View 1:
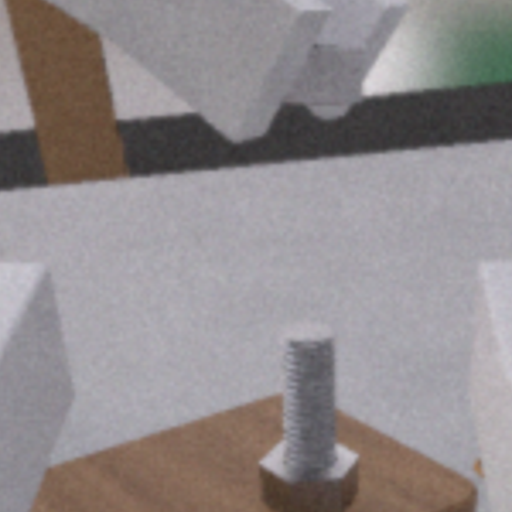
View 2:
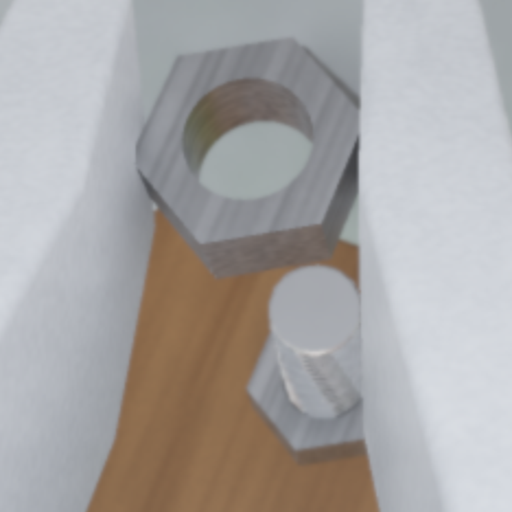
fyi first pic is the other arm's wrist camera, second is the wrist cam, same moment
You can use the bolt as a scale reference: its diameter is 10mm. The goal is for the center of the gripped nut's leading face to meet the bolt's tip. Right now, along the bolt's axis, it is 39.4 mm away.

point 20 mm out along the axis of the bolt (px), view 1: (307, 220)
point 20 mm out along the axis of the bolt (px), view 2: (305, 242)
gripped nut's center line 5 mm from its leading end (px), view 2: (253, 155)
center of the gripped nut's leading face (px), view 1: (307, 100)
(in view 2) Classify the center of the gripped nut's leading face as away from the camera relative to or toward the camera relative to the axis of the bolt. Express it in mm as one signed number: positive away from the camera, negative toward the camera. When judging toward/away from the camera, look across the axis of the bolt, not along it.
-1.0
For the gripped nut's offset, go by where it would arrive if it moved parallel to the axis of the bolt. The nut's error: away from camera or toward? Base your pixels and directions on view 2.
Toward the camera.
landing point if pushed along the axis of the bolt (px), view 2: (289, 322)
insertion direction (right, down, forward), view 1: [-0.02, 0.93, 0.37]
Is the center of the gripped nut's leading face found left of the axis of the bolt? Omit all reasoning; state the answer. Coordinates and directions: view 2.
yes
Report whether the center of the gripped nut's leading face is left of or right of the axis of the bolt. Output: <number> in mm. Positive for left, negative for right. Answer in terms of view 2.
2.8
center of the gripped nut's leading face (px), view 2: (261, 178)
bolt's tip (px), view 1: (308, 330)
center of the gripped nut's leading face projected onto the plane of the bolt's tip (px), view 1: (309, 325)
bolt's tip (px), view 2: (315, 308)
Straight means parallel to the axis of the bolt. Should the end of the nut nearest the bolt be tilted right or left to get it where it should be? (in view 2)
left
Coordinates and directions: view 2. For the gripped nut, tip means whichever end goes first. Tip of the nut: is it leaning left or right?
Right.
